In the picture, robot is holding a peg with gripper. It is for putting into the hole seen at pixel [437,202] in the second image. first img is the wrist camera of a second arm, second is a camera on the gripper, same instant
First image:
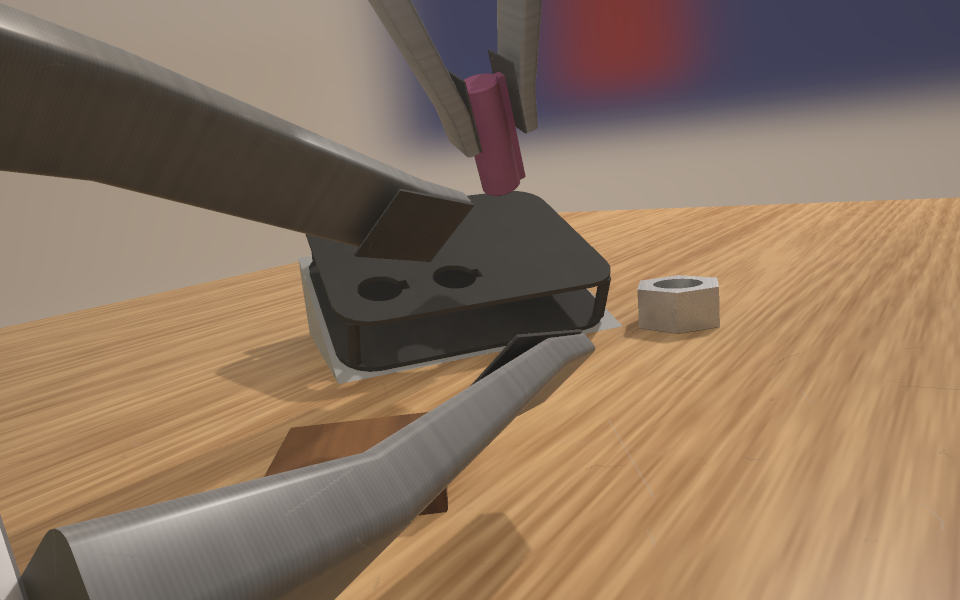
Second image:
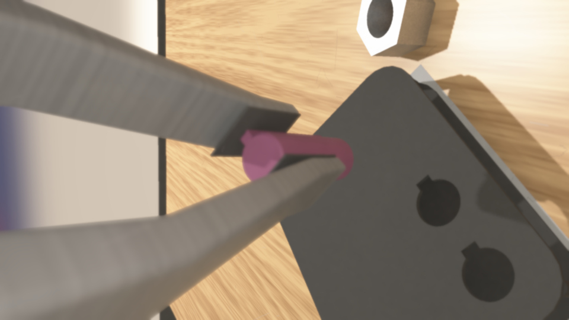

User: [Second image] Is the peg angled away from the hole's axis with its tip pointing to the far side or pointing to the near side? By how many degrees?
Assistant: 14° to the far side
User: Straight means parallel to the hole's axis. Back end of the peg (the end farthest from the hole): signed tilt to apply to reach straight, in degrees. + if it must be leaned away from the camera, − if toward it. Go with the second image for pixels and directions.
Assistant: 14°
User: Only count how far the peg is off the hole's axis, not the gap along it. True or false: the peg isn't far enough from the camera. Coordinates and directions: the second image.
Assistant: False
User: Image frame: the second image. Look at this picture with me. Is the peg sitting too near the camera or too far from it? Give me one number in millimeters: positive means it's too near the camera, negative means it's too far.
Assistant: -26.3 mm
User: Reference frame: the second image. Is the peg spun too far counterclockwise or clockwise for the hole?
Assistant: Counterclockwise
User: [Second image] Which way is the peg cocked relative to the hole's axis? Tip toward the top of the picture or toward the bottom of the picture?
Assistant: Up
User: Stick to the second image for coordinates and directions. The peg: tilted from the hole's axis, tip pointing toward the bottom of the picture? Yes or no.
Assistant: No
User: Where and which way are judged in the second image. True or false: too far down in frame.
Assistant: False
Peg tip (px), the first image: (501, 186)
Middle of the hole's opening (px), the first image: (454, 276)
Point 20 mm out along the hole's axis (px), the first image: (456, 232)
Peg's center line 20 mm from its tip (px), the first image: (491, 141)
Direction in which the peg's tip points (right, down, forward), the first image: [0.22, 0.75, 0.63]
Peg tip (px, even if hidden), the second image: (335, 159)
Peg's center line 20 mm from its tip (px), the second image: (305, 159)
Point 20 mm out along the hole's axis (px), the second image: (408, 192)
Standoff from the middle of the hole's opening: 31.4 mm
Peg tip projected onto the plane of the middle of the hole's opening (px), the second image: (384, 176)
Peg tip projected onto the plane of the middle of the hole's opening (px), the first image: (496, 253)
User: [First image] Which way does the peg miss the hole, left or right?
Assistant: right
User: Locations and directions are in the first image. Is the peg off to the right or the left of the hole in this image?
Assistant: The right
